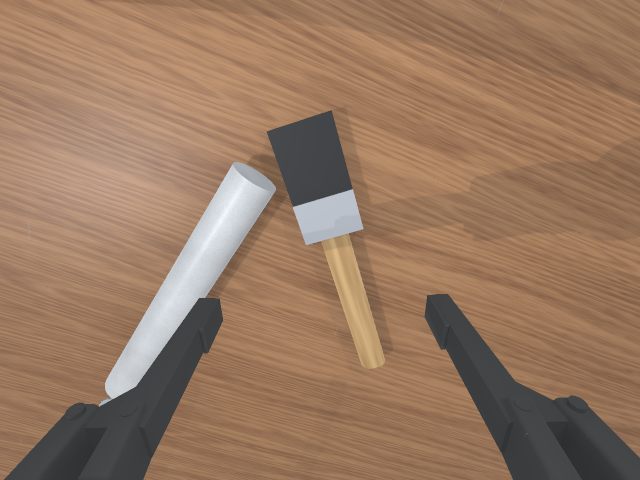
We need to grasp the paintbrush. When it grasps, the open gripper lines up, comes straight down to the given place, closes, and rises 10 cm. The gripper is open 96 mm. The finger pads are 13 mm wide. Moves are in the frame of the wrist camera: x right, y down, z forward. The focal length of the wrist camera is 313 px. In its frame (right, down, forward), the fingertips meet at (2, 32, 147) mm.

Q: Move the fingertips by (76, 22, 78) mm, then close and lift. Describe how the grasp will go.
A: A finger hits the paintbrush on the way in.

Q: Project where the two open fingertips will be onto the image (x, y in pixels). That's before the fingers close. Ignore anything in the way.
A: (361, 315) and (494, 313)
